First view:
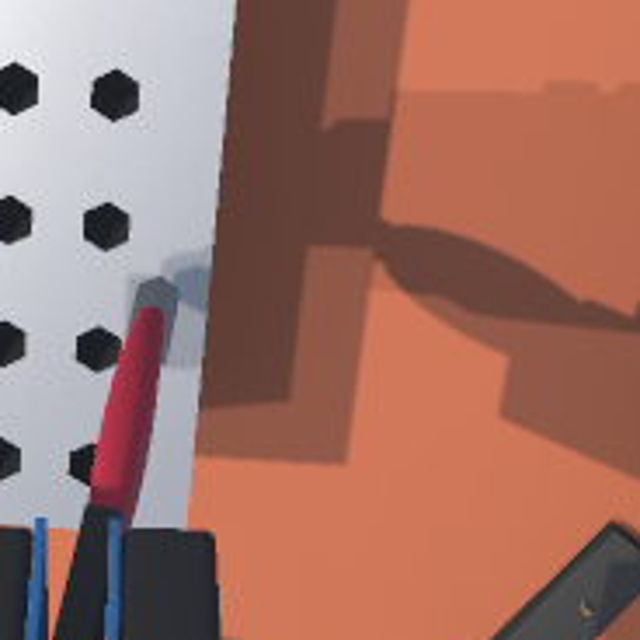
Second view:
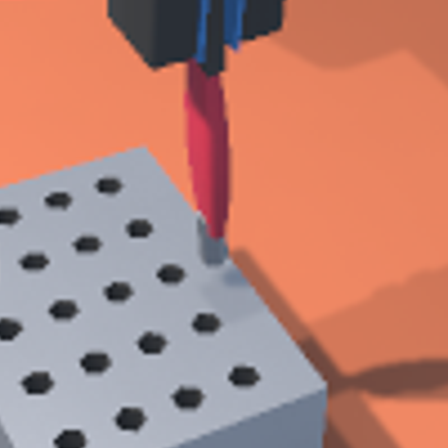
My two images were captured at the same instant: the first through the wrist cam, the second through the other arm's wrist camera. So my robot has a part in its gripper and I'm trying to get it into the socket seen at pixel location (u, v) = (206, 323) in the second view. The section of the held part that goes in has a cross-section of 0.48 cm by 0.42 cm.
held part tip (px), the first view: (158, 296)
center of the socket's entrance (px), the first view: (98, 349)
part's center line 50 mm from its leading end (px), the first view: (93, 578)
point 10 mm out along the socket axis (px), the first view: (97, 387)
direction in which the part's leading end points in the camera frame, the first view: [0.11, -0.57, 0.81]
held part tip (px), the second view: (213, 257)
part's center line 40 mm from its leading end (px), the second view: (204, 87)
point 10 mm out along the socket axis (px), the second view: (207, 280)
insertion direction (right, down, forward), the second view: [-0.05, 0.75, 0.65]
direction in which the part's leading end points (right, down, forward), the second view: [-0.01, 0.65, 0.76]
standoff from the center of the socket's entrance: 5.7 mm
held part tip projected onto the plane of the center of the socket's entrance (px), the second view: (213, 282)
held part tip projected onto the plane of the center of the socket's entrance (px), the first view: (157, 276)
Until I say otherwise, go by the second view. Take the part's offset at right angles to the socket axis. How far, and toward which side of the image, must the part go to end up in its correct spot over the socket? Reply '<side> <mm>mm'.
left 1.0mm
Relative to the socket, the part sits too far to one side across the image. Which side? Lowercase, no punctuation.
right
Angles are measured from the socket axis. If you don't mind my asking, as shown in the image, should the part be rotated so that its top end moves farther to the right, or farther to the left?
Its top end should move 3° farther to the right.
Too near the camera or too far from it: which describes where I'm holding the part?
Too far from it.
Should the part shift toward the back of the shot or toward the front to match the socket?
Toward the front
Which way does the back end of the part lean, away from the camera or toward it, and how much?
Toward the camera, 9 degrees.
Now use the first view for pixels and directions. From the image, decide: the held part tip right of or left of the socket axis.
right
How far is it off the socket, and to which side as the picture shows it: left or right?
6.2 mm to the right
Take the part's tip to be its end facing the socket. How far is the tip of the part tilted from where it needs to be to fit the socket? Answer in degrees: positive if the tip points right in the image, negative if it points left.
+7°
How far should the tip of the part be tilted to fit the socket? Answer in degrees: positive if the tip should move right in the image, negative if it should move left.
-7°
